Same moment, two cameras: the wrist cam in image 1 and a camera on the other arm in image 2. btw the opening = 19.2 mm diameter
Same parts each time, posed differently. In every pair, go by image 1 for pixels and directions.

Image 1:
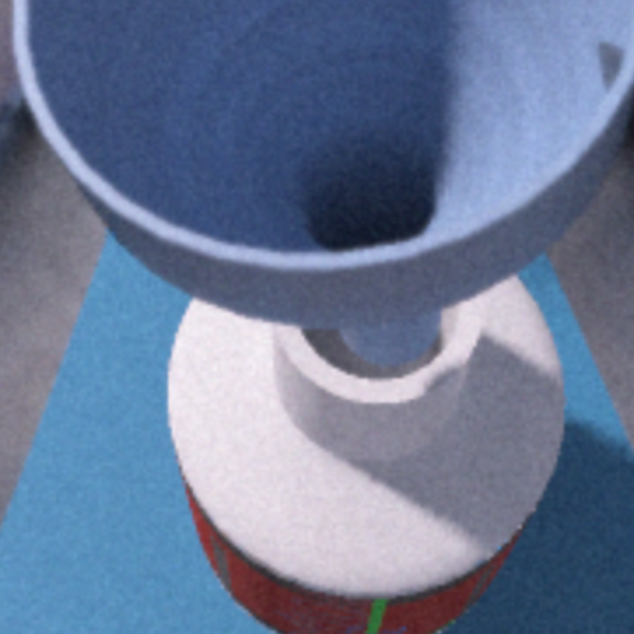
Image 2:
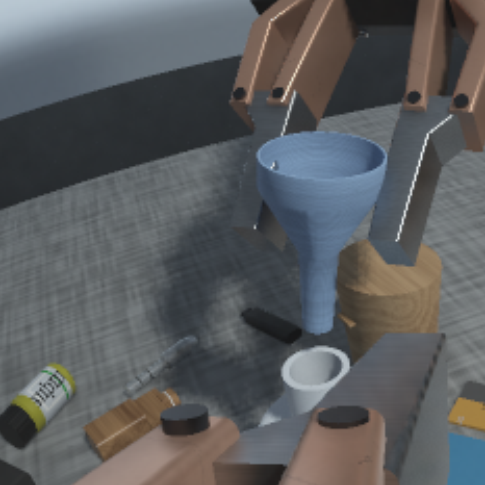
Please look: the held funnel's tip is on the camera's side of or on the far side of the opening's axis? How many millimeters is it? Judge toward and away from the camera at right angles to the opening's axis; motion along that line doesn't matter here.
camera's side, 7 mm
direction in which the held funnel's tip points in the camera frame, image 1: [0.12, 0.51, 0.85]

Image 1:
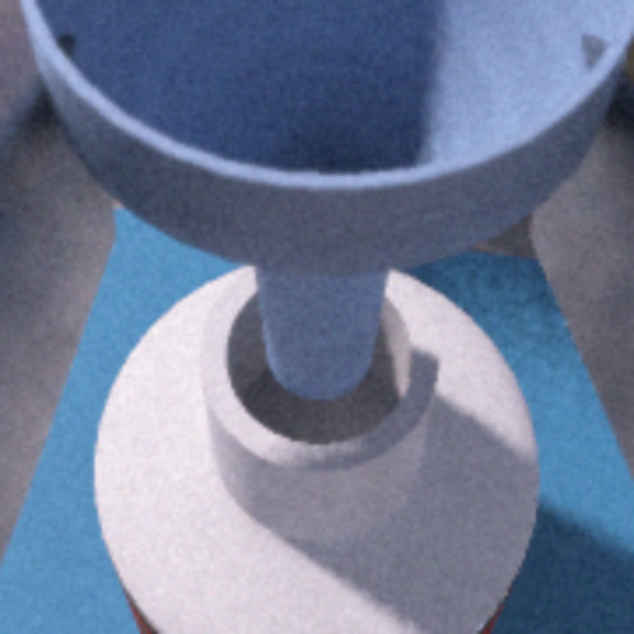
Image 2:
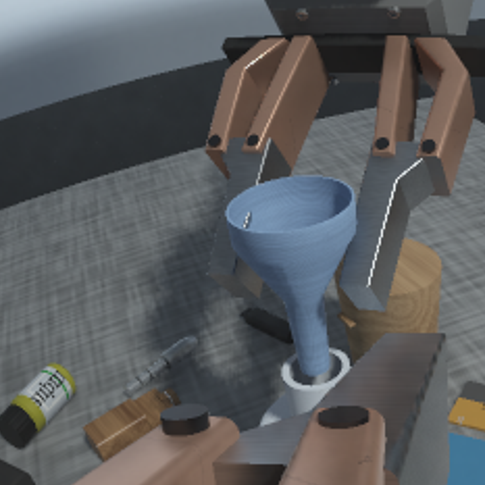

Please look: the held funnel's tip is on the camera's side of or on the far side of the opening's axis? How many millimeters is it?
0 mm
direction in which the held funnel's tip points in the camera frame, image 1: [0.00, 0.61, 0.79]

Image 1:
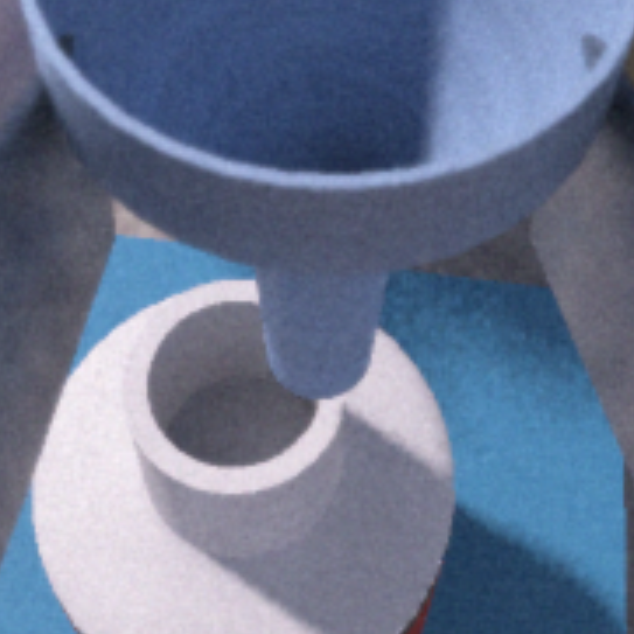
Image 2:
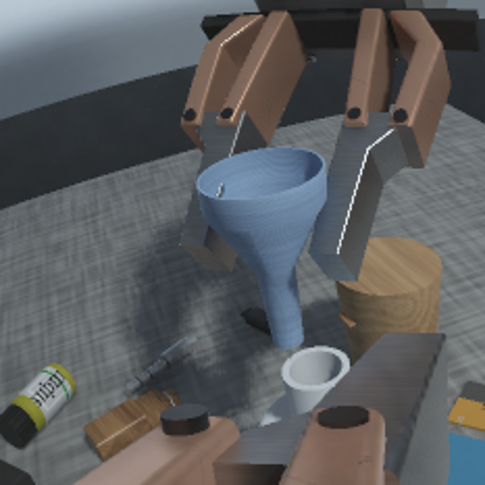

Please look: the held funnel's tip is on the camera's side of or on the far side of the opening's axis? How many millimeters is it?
camera's side, 1 mm
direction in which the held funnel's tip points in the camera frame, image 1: [0.00, 0.61, 0.79]

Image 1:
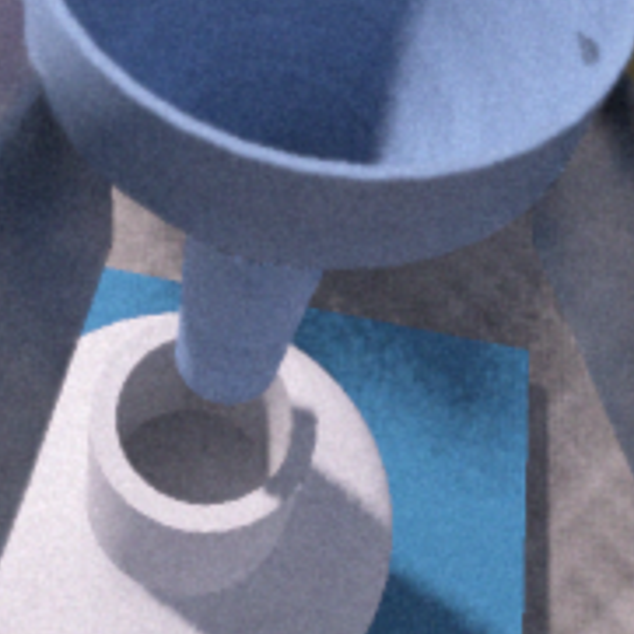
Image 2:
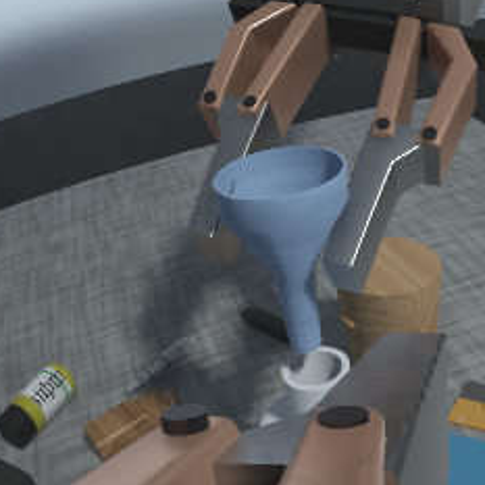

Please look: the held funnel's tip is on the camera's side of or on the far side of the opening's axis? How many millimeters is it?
far side, 2 mm
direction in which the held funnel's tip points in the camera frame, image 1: [-0.16, 0.62, 0.77]

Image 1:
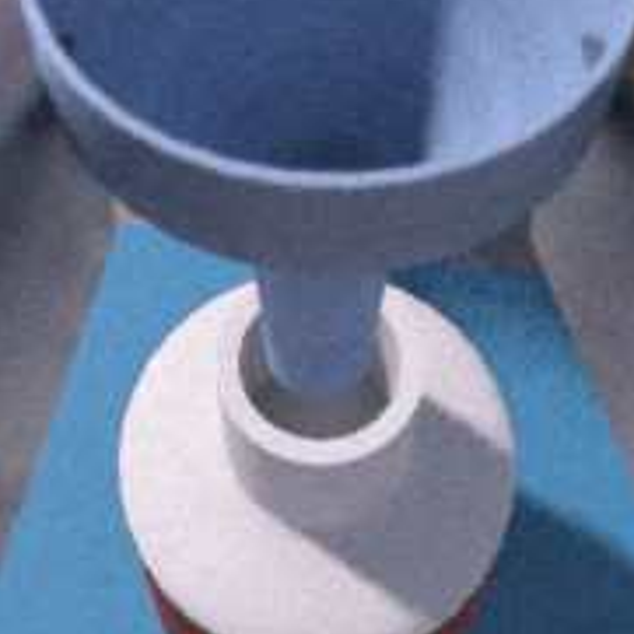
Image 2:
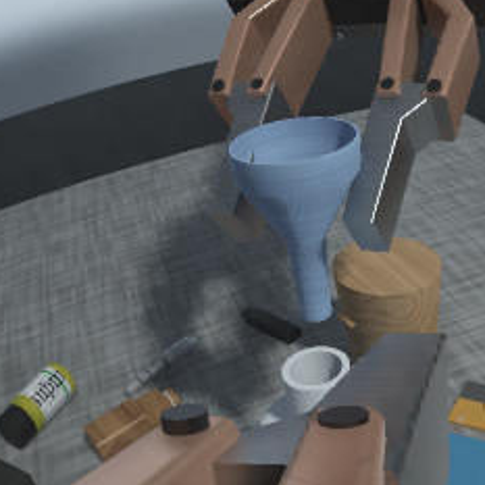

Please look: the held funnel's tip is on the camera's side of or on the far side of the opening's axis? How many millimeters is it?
camera's side, 7 mm
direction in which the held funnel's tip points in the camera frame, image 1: [0.00, 0.61, 0.79]
